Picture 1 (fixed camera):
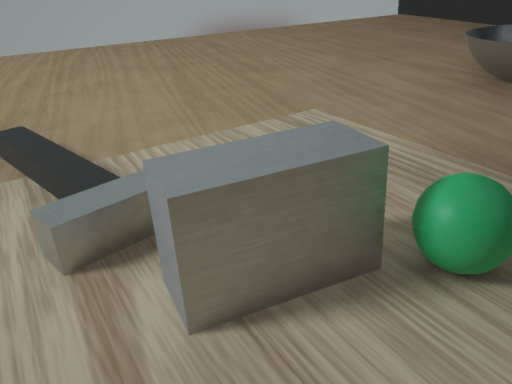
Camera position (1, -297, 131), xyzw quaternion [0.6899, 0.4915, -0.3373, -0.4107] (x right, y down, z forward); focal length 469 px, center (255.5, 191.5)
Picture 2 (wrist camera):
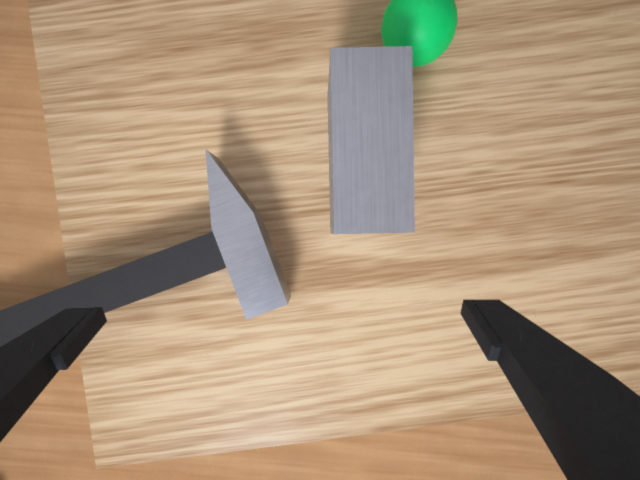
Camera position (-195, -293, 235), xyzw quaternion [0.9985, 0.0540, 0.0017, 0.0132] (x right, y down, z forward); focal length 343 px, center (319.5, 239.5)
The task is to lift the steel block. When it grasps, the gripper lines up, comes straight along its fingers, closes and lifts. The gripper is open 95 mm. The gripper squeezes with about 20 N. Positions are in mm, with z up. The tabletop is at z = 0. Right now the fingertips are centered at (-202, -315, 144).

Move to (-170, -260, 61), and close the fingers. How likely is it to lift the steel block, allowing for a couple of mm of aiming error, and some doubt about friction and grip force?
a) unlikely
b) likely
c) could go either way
c
